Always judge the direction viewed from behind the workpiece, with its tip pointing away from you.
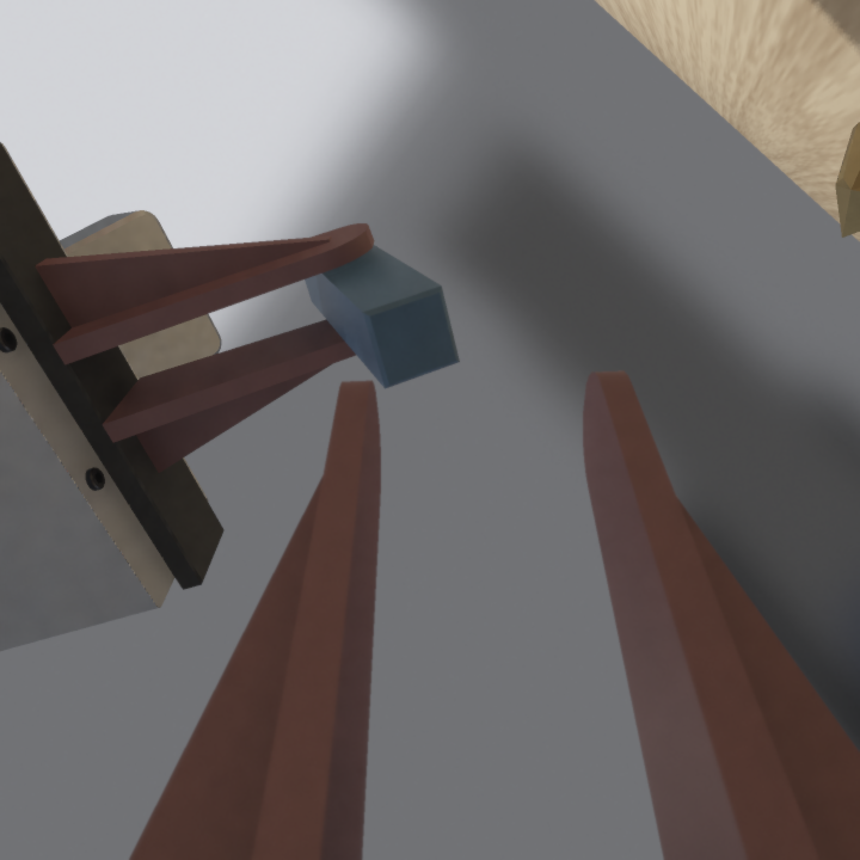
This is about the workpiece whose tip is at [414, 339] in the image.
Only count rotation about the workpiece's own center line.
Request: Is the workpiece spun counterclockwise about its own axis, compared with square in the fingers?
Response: yes
